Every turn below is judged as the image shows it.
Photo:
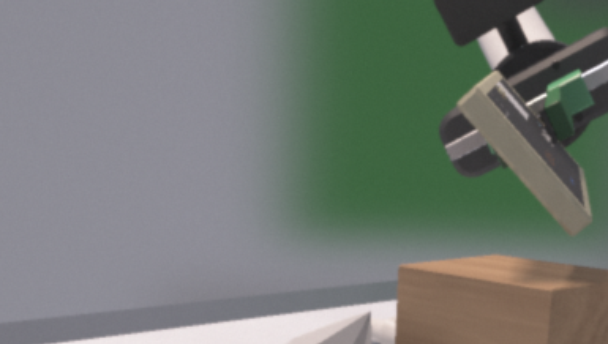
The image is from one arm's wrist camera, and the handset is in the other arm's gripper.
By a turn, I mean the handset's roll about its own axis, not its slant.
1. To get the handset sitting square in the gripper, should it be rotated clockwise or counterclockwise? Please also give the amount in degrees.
15° clockwise

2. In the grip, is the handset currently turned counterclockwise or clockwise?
Counterclockwise
